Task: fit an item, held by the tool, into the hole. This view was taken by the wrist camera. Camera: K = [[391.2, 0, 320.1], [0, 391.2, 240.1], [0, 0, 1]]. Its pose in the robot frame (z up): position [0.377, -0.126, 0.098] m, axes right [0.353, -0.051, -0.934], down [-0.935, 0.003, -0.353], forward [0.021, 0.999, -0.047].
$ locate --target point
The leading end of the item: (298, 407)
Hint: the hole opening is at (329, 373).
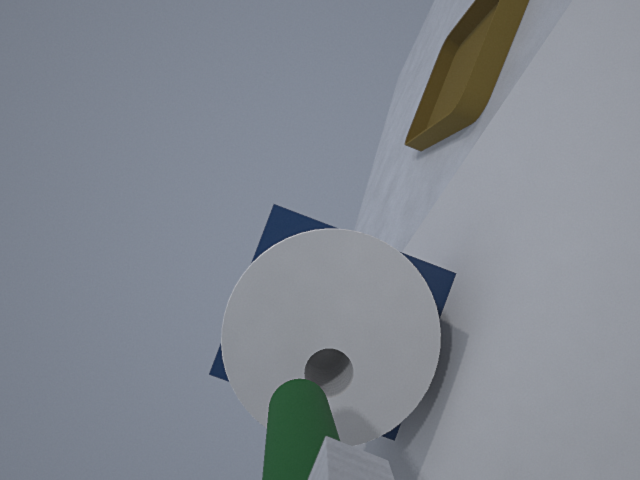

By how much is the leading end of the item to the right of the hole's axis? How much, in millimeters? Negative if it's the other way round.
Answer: -15.0

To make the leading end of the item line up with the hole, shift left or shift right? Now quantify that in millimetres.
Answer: Right, 15.0 mm

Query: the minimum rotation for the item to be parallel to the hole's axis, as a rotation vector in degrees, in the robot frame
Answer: [-2, 0, -3]

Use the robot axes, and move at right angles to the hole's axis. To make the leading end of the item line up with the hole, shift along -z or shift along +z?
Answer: -z

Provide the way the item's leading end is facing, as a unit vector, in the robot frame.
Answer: [-0.05, 1.00, 0.03]

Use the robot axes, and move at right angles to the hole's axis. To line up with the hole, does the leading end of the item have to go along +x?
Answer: Yes

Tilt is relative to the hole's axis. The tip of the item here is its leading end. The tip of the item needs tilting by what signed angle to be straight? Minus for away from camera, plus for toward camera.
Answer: +1.6°

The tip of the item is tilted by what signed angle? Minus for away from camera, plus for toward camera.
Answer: -1.6°

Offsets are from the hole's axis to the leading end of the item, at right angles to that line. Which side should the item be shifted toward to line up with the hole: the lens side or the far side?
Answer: the lens side

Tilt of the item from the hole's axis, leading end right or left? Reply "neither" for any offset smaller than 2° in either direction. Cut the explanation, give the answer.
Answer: Left
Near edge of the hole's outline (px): (326, 348)
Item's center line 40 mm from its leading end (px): (303, 457)
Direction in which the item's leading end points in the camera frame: [-0.10, 0.04, 0.99]
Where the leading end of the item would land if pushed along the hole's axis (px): (298, 378)
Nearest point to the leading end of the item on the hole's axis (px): (334, 400)
